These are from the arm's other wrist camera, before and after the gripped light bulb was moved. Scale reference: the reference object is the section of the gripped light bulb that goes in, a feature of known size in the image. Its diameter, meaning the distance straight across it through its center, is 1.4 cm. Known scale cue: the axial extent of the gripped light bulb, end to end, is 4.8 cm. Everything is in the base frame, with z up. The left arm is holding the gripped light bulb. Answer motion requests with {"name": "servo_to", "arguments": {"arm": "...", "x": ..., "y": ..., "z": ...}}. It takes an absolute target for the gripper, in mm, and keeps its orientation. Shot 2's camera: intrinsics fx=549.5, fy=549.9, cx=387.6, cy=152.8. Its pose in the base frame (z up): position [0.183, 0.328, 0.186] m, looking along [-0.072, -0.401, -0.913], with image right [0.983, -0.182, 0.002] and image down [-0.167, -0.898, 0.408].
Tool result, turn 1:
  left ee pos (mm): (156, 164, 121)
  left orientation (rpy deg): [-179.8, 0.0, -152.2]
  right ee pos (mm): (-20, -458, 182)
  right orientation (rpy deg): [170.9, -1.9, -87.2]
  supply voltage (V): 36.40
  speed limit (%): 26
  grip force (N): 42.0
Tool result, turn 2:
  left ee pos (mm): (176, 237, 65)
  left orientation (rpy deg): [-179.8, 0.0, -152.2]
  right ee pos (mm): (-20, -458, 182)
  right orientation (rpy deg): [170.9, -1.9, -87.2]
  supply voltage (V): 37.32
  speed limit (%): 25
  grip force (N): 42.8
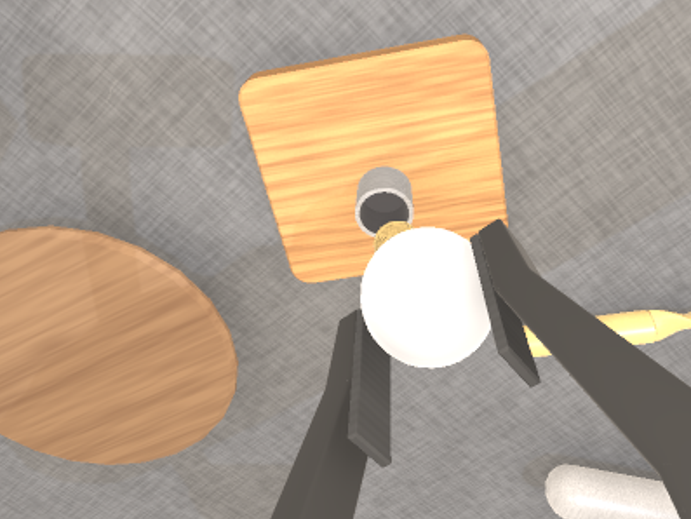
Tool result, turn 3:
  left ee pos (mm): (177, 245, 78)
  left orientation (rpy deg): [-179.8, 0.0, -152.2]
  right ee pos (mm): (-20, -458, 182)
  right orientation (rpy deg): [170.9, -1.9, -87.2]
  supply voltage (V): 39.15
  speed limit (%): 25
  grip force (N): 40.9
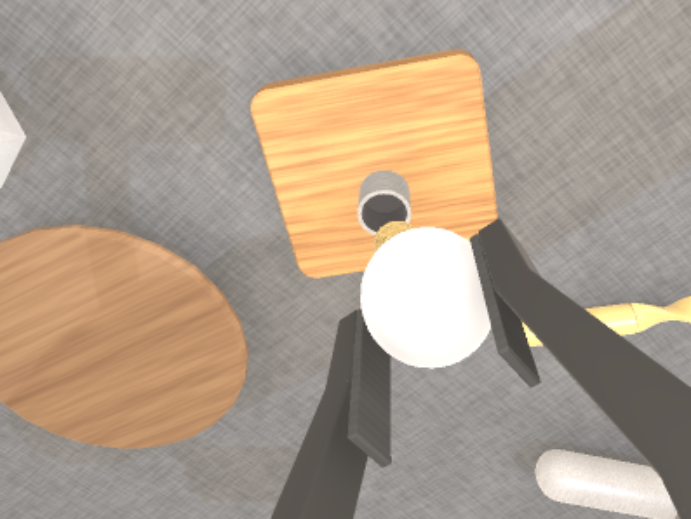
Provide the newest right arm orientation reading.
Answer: [170.9, -1.9, -87.2]
